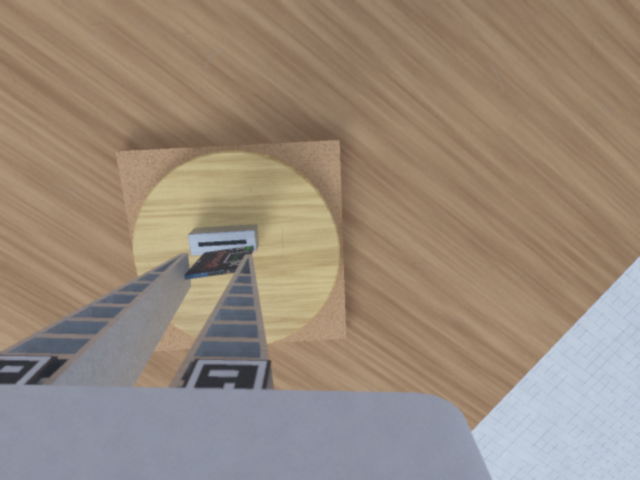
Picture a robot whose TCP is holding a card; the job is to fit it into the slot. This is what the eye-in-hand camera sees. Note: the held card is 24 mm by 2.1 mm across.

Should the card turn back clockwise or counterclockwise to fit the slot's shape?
clockwise
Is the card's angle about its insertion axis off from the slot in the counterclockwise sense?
Yes.
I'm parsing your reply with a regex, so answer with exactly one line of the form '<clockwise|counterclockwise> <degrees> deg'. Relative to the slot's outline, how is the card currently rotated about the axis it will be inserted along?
counterclockwise 5.2 deg
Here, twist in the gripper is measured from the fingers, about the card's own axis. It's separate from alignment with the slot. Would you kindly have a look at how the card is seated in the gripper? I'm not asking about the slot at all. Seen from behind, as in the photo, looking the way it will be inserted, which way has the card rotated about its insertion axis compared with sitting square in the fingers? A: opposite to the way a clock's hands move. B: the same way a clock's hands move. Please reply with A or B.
A
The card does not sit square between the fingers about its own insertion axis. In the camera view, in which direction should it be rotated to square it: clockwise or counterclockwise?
Clockwise
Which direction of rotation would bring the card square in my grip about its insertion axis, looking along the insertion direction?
Clockwise
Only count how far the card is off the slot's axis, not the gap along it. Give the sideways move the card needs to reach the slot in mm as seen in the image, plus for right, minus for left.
-5.3 mm
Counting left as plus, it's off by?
-5.3 mm
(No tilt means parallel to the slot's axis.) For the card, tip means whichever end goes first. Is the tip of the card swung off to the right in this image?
Yes.
